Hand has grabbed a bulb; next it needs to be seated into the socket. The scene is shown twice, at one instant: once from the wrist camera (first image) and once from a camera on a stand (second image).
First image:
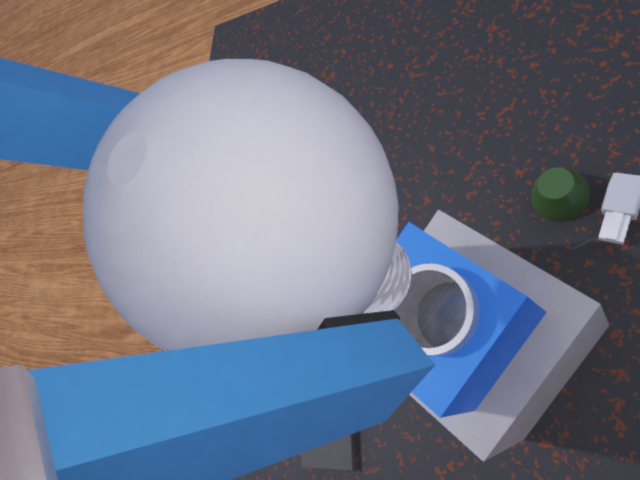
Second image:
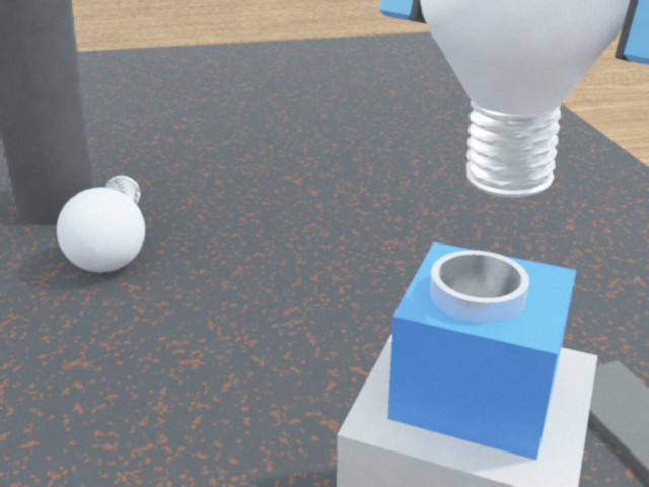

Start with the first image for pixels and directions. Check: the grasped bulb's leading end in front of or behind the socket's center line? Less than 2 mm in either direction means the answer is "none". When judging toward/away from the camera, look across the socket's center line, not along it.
behind
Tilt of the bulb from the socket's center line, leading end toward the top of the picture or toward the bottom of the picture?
down
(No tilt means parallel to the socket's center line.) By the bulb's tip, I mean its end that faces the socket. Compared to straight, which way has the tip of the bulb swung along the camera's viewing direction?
Away from the camera
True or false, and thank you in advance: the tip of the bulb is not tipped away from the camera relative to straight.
False
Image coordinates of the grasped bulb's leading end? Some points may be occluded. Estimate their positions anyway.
(371, 276)
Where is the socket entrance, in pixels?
(427, 308)
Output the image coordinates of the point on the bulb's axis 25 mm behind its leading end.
(331, 257)
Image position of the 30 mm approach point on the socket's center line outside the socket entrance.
(392, 295)
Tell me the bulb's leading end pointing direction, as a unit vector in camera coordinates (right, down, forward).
[0.49, 0.26, 0.84]
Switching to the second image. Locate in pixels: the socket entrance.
(479, 275)
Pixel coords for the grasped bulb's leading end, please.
(509, 178)
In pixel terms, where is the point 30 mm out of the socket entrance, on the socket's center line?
(489, 194)
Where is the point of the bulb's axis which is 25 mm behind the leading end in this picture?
(515, 100)
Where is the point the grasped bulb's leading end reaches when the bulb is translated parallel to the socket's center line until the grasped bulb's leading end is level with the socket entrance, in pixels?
(495, 281)
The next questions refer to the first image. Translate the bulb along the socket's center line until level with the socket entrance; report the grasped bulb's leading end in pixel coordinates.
(417, 295)
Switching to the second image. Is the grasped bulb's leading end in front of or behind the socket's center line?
in front
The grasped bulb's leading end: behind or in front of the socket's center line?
in front
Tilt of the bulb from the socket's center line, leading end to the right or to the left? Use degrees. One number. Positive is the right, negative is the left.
2
